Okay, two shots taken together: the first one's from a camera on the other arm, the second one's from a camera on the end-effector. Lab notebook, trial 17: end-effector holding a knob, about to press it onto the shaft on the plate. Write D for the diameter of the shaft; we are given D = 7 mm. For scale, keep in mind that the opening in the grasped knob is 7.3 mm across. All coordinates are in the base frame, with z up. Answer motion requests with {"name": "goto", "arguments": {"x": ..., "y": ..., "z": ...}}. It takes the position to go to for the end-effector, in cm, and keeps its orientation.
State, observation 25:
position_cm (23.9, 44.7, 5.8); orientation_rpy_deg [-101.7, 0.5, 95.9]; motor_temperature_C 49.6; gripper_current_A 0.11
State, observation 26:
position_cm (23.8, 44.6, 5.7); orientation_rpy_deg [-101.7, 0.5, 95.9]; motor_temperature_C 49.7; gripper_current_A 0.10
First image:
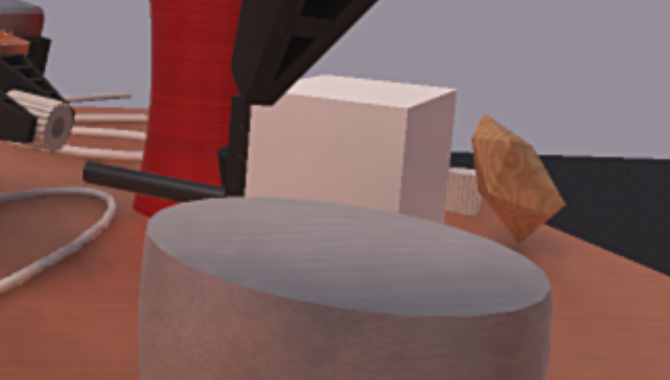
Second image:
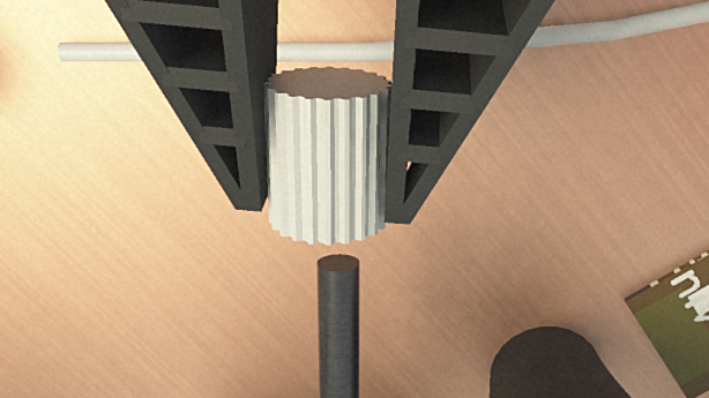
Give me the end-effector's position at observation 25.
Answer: (23.9, 44.7, 5.8)
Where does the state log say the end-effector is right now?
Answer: (23.8, 44.6, 5.7)
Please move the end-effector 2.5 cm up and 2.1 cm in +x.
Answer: {"name": "goto", "arguments": {"x": 25.9, "y": 44.6, "z": 8.2}}
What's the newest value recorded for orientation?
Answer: [-101.7, 0.5, 95.9]
